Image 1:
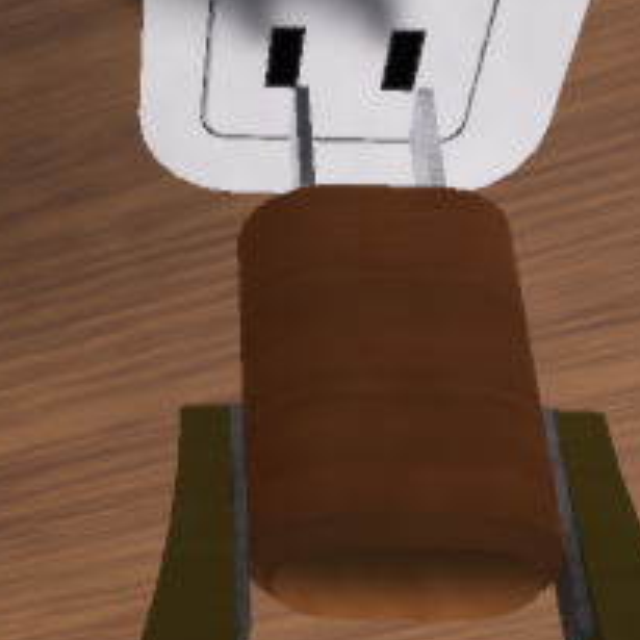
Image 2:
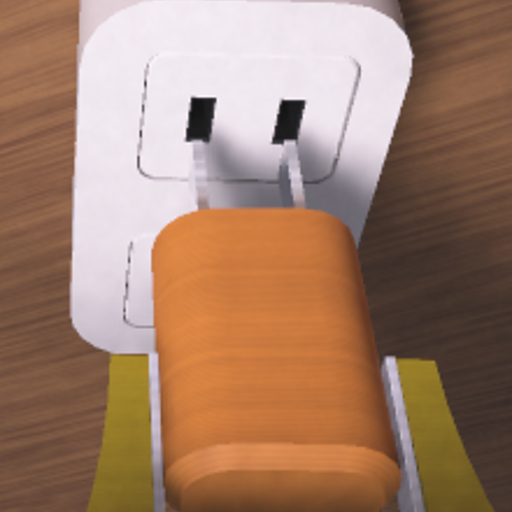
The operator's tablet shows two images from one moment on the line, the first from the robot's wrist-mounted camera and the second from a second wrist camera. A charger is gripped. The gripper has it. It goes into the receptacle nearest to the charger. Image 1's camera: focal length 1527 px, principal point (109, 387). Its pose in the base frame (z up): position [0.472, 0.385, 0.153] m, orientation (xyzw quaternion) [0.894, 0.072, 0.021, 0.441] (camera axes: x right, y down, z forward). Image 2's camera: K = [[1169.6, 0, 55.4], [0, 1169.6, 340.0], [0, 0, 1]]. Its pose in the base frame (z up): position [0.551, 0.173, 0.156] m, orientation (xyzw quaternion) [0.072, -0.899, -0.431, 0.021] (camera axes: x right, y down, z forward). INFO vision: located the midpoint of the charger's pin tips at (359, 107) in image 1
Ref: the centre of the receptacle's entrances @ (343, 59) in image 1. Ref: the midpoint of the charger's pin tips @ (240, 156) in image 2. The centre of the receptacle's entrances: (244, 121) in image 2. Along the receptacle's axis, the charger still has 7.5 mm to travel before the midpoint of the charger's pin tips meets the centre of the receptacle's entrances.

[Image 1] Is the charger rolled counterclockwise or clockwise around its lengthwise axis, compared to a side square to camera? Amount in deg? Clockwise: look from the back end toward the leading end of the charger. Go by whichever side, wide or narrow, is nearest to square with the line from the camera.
11 degrees clockwise

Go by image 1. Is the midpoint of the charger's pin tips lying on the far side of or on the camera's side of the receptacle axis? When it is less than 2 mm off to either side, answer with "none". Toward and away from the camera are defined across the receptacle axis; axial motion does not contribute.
none

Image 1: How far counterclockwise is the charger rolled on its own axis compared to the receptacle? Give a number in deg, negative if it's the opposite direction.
1

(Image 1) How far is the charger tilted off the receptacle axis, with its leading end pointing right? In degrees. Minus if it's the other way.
0
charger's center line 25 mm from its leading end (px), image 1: (377, 290)
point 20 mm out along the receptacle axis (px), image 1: (357, 192)
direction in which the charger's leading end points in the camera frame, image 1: [0.03, -0.80, 0.59]
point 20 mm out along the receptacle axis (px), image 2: (256, 220)
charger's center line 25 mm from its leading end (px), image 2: (256, 287)
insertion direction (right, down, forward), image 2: [0.02, -0.78, 0.63]
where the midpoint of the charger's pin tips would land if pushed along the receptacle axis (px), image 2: (236, 121)
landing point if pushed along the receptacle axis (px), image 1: (354, 60)

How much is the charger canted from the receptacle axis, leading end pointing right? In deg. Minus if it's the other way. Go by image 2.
0
